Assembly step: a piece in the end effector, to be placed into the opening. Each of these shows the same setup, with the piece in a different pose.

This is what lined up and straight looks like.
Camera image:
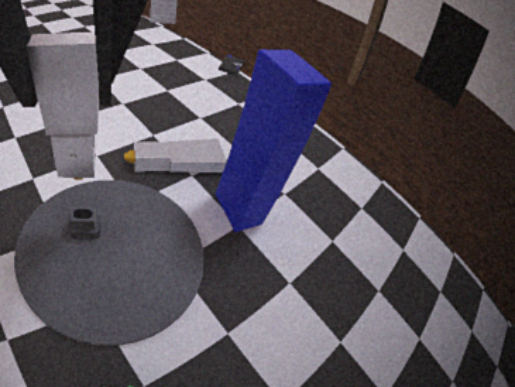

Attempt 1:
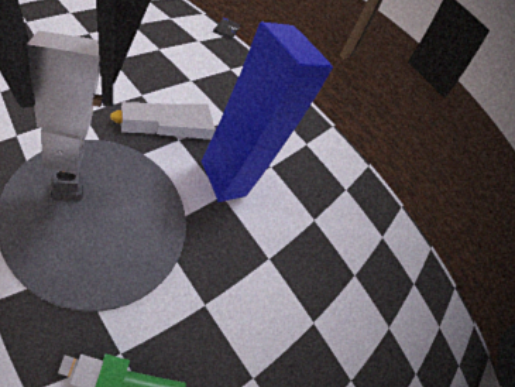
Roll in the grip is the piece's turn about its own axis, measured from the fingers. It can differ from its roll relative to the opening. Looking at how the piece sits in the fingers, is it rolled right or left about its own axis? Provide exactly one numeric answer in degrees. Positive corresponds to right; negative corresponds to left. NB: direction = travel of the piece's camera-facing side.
-10

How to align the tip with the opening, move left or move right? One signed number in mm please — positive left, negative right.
-1.0

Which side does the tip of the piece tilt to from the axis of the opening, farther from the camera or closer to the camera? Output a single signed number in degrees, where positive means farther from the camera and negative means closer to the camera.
-2

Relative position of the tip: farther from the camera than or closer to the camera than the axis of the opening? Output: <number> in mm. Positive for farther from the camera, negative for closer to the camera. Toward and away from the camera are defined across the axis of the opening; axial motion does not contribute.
-5.3

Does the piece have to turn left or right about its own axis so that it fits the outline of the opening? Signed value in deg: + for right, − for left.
10

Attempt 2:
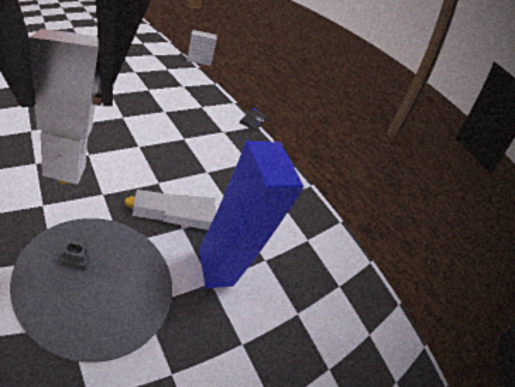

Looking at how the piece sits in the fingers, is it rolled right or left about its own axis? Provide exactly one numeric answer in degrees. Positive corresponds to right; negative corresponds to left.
-12

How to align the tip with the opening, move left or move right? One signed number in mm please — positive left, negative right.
-1.5

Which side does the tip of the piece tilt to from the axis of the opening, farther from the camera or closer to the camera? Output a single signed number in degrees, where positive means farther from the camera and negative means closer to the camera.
-2

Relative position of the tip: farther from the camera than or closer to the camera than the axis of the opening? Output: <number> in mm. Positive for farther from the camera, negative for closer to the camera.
-3.9

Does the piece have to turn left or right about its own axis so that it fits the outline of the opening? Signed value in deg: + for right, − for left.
1

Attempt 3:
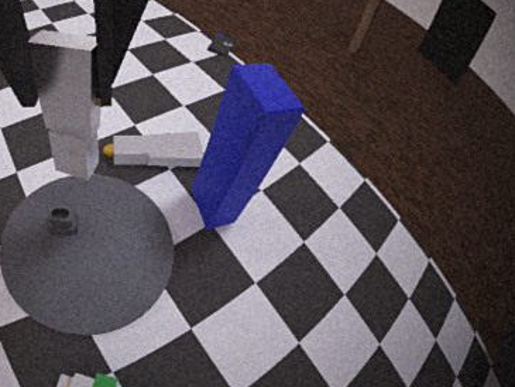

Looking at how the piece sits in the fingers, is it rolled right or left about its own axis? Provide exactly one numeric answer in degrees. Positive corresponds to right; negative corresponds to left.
-21

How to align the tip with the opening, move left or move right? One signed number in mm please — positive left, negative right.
13.1

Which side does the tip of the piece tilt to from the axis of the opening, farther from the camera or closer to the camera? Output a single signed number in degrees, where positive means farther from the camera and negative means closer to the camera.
-6

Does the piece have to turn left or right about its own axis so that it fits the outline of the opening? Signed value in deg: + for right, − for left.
21

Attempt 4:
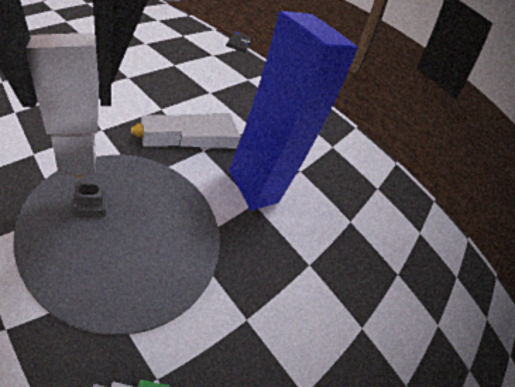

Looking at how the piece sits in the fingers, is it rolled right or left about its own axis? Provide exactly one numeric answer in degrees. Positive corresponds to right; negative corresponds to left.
0

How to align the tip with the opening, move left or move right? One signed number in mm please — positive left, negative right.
-3.7

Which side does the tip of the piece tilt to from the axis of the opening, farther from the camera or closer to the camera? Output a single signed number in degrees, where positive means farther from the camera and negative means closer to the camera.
0

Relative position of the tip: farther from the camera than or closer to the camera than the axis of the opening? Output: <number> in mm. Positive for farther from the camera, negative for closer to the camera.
2.3

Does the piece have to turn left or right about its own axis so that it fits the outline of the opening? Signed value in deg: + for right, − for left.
0

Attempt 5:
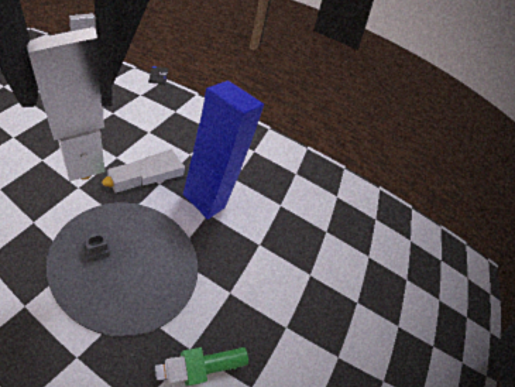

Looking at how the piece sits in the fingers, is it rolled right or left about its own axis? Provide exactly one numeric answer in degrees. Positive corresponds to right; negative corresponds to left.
18

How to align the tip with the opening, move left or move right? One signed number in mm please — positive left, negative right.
-2.1

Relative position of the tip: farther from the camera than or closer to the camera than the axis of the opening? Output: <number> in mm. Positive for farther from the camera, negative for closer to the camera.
-8.6

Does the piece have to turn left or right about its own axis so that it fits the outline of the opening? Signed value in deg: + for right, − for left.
2
